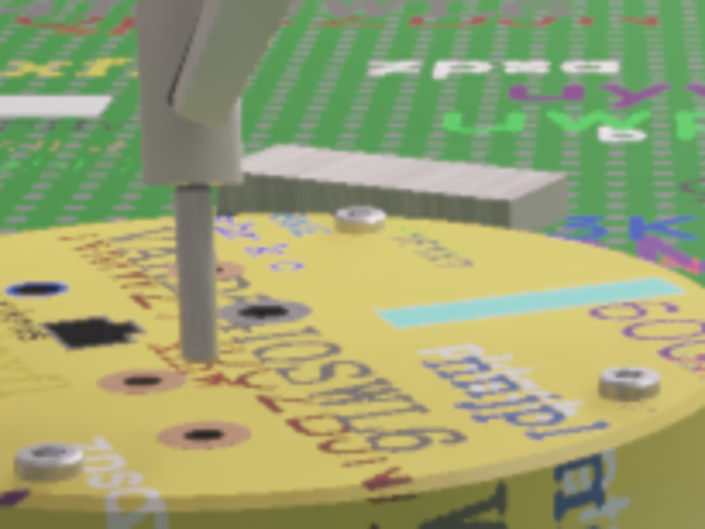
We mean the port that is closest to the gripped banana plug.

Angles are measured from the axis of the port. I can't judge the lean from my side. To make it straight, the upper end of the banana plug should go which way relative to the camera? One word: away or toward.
toward
